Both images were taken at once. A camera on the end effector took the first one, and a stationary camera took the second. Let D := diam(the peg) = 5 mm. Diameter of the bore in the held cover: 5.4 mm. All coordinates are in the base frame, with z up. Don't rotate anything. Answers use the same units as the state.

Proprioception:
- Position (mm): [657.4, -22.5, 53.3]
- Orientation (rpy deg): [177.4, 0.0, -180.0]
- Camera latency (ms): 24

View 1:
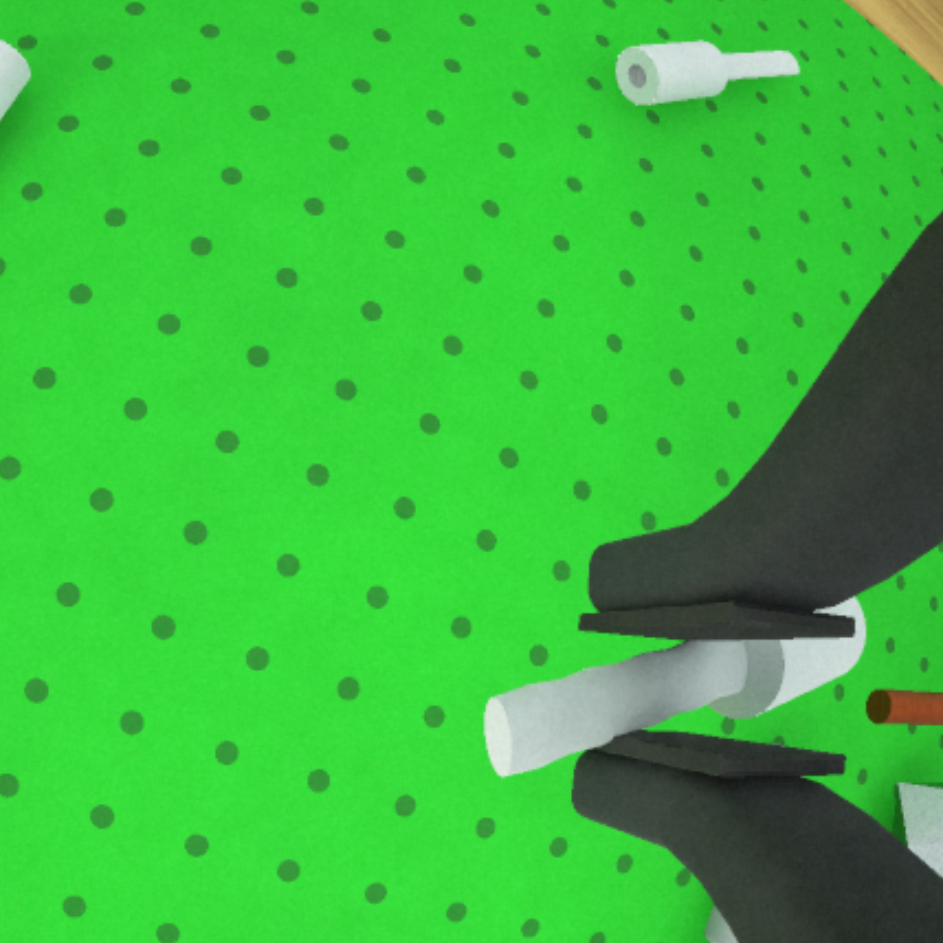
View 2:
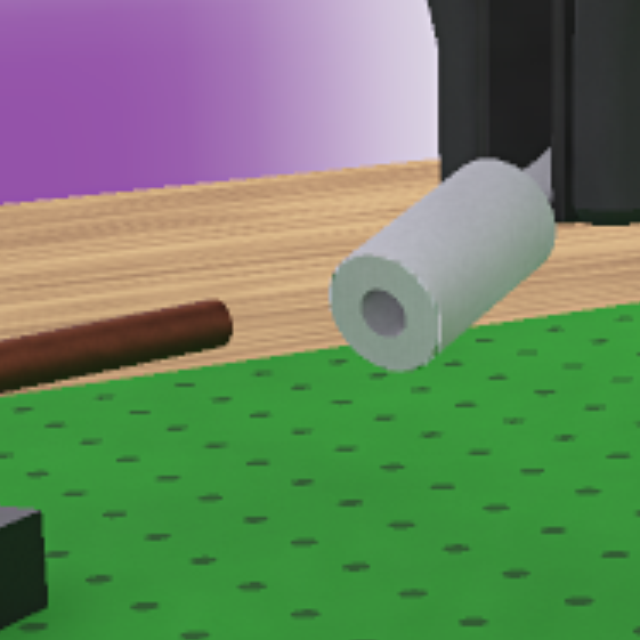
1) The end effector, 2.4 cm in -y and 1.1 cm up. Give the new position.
[657.4, -46.5, 64.3]

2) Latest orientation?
[177.4, 0.0, -180.0]
